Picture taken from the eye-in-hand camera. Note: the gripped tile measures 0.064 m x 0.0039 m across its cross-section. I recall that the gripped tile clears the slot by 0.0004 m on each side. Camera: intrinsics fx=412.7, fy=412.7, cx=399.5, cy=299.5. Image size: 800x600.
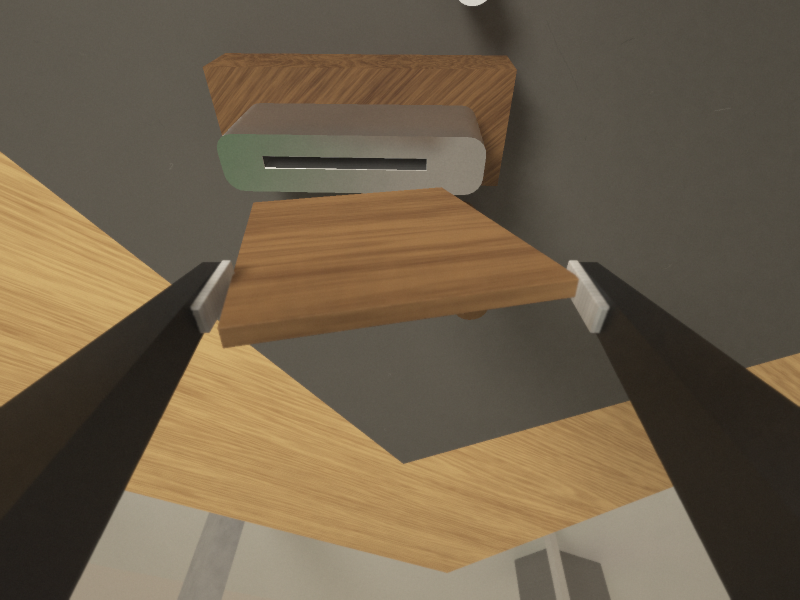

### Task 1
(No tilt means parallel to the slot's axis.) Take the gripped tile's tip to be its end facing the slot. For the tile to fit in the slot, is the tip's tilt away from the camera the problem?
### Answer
Yes
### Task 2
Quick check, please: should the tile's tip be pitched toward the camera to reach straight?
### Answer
Yes
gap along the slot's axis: 2.94 cm
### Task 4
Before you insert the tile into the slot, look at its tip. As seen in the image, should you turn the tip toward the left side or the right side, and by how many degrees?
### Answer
The right side, 10 degrees
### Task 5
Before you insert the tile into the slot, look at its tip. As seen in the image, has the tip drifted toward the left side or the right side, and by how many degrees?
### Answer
The left side, 10 degrees
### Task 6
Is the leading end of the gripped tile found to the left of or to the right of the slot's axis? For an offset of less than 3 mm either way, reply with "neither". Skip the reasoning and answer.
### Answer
right
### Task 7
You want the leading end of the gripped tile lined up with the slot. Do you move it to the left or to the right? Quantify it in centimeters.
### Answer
0.63 cm left
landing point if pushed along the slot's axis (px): [361, 164]
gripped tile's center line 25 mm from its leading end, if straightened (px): [341, 240]
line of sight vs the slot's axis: 25 degrees
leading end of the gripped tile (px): [352, 200]
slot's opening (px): [344, 163]
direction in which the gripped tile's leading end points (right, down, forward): [-0.24, -0.45, 0.86]
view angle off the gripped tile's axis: 15 degrees
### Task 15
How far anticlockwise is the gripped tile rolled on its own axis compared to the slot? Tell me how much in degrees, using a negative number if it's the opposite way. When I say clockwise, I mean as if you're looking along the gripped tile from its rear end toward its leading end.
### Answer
0
